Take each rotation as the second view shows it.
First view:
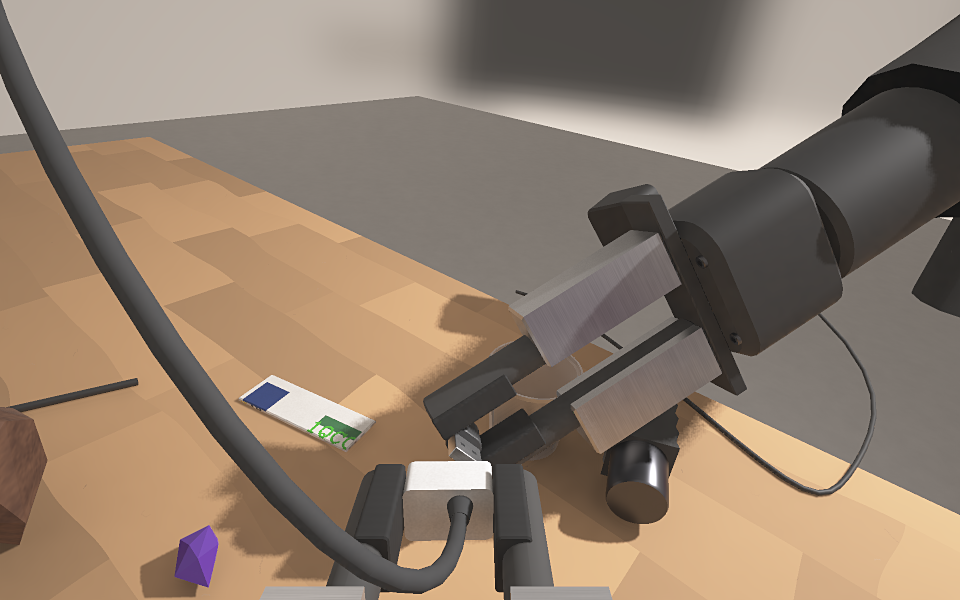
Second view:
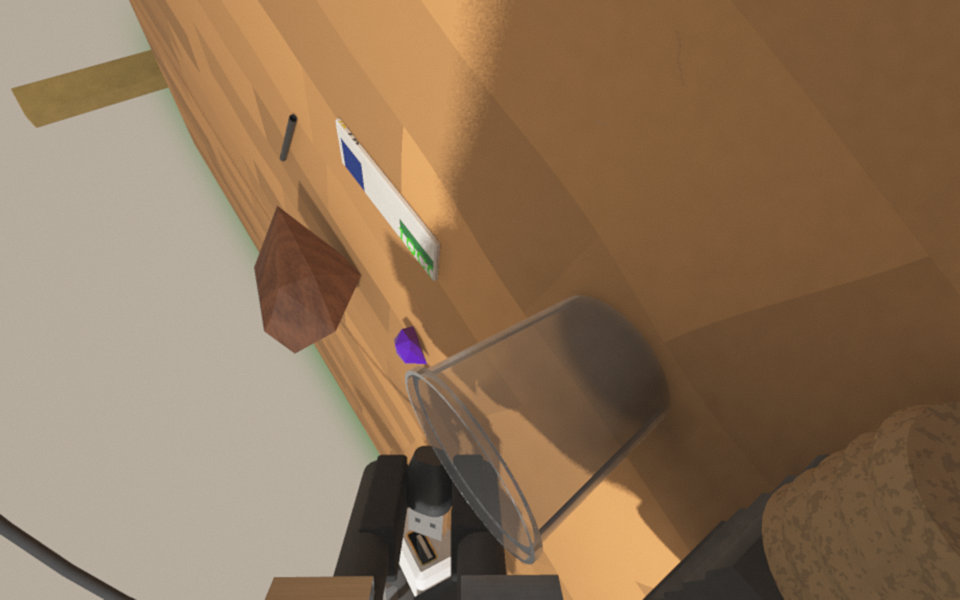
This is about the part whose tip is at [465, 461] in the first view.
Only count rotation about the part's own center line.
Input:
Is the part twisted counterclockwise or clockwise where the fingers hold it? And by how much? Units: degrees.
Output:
21° clockwise
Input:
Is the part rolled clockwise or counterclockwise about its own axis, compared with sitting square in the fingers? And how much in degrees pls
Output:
21° clockwise
